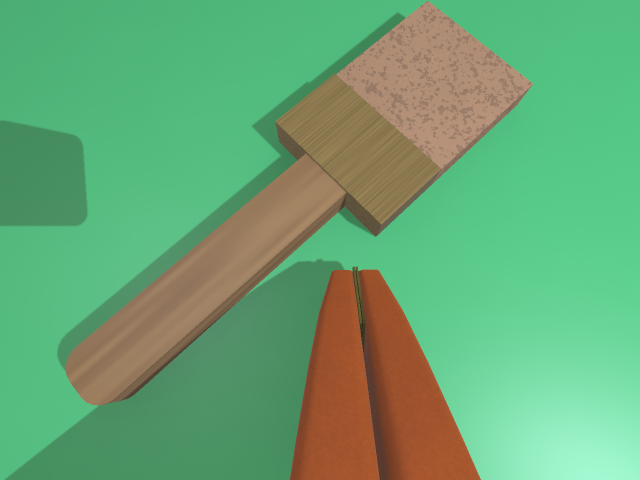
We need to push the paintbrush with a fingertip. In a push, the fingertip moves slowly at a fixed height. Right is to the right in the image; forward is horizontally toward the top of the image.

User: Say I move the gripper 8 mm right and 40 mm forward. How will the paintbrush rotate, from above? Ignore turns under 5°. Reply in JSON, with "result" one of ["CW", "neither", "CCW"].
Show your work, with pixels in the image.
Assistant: The push goes from (354, 286) to (376, 161).
In the image, it goes mostly up.
The center of mass is at (337, 170).
The push's line passes right of the center of mass.
Pushing up, right of the center of mass, turns it counterclockwise.
Answer: {"result": "CCW"}

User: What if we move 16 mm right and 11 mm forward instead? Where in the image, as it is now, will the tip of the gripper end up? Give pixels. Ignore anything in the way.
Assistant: (407, 251)

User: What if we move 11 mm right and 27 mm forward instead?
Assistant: (386, 198)
